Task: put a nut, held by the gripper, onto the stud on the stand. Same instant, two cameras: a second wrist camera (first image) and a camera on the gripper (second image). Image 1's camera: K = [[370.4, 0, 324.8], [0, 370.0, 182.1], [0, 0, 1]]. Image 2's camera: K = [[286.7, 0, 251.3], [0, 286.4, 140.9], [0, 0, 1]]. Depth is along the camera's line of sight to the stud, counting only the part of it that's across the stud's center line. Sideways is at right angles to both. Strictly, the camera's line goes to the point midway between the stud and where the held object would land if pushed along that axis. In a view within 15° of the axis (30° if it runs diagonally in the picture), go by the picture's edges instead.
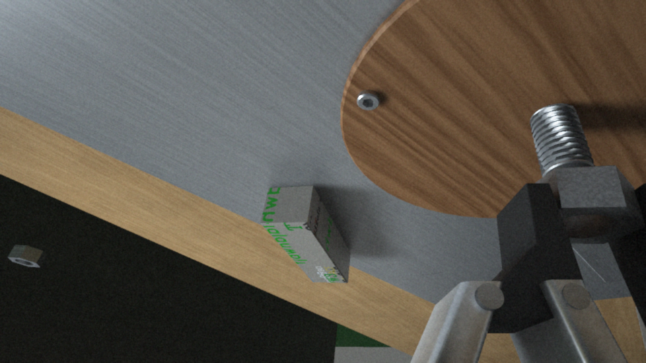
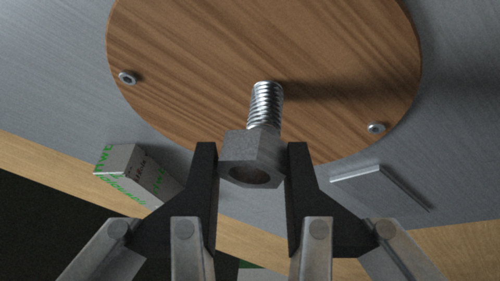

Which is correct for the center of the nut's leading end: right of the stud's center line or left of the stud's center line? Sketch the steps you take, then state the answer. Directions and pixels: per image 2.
Leading end at (254, 145), stud at (262, 135)
Gap along the axis ≈ 6.8 mm
Pushed straight on, it lands at (257, 127)
Its miss has a component of 6.5 px left
Scale that way ≈ 3.06 px/mm
Offset = 6.5 / 3.06 = 2.1 mm
=> Left

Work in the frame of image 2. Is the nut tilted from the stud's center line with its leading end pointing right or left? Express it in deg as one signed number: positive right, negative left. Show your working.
Leading end at (254, 145)
10 mm back along its center line: (249, 175)
If it were straight, that would be at (250, 174)
The difference has a component of 1.5 px left
At about 3.44 px/mm, that's 1.5 / 3.44 = 0.4 mm
Its back end leans asin(0.4 / 10) = 2° that way, so its leading end points right
=> 2

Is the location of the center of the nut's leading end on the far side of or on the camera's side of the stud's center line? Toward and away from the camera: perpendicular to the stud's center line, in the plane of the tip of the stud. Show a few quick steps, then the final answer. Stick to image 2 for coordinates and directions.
Image 2: leading end at (254, 145), stud at (262, 135)
Image 1: leading end at (576, 188), stud at (568, 174)
Let g be the gap along the axis, d the offset away from image 2's camera, and s the offset to the right in image 2
s ≈ -2.1 mm
In image 2 it looks 3.5 mm out along the axis: 0.83 g + 0.56 d + 0.01 s = 3.5
In image 1 it looks 0.7 mm across the axis (right is positive): -0.61 d + 0.79 s = 0.7
Solving: g = 6.9 mm, d = -3.9 mm
=> Camera's side

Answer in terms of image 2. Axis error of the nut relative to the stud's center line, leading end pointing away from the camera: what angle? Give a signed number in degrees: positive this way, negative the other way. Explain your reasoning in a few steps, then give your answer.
If it were straight, the nut would be seen about 58° from end-on
It's seen about 61° from end-on
Its back end leans 61 - 58 = 3° away from the camera, so its leading end points towards the camera
=> -3
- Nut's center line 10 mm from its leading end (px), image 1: (583, 226)
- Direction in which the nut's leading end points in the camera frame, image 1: [0.16, -0.85, 0.49]
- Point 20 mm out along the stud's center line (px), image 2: (256, 191)
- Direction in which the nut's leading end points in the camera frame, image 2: [0.16, -0.85, 0.49]
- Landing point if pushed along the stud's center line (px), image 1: (569, 165)

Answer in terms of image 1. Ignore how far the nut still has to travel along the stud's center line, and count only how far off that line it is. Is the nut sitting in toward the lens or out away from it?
in
